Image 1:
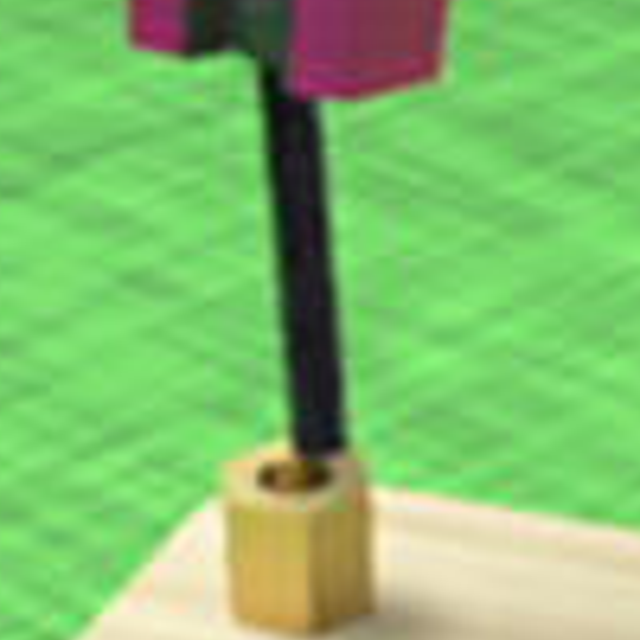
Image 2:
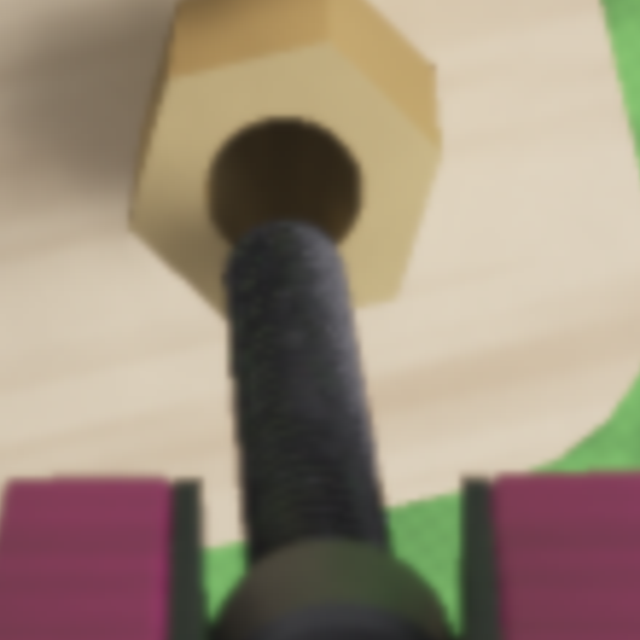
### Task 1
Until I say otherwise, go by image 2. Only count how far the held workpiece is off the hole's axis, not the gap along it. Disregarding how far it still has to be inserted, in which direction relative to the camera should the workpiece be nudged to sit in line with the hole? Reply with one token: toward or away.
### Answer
toward
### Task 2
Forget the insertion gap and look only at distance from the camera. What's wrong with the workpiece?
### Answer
Too far from the camera.
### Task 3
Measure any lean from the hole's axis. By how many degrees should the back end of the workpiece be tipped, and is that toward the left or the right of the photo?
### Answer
3.0°, toward the left.
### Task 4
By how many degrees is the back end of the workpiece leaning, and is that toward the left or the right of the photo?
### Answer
3.0°, toward the right.
